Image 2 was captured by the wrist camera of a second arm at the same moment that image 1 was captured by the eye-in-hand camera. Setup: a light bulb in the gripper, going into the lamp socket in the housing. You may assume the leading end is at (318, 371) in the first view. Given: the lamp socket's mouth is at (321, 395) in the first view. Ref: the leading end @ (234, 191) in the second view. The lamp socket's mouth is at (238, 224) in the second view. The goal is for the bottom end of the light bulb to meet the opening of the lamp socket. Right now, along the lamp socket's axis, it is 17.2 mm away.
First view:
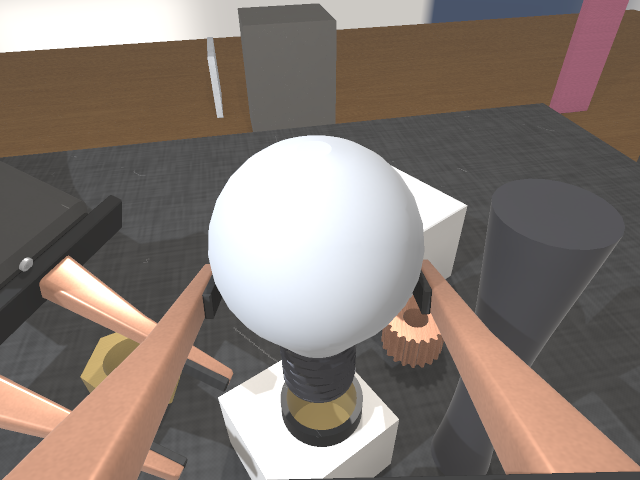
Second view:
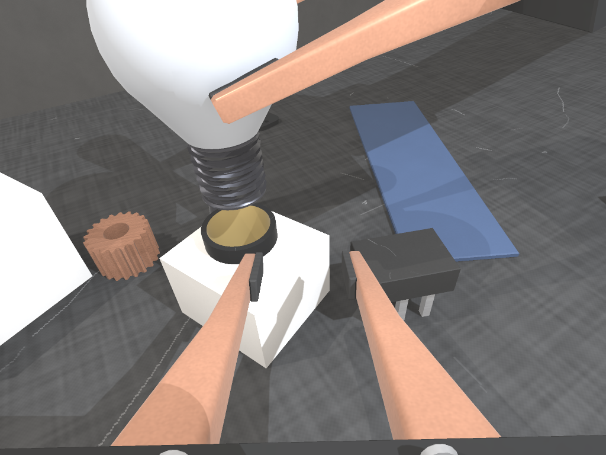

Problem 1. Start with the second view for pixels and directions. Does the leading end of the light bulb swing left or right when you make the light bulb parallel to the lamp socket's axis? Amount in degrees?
0 degrees
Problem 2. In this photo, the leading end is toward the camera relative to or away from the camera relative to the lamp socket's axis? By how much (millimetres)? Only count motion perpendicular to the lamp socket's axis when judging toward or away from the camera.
toward, 1 mm
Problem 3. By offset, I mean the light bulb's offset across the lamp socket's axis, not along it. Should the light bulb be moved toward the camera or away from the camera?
away from the camera
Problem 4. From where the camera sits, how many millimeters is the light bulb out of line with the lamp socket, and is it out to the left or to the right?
1 mm, to the right
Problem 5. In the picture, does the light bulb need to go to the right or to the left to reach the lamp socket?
It needs to go to the left.
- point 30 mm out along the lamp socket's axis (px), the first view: (320, 346)
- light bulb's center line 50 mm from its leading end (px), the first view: (316, 268)
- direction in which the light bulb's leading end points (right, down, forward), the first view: [0.01, 0.78, 0.62]
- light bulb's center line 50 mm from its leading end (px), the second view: (206, 57)
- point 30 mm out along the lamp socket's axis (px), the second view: (225, 162)
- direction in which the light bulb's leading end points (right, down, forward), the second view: [0.05, 0.75, 0.66]
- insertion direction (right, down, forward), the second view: [0.05, 0.75, 0.66]
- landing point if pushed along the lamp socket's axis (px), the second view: (241, 225)
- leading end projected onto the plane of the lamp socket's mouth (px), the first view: (319, 398)
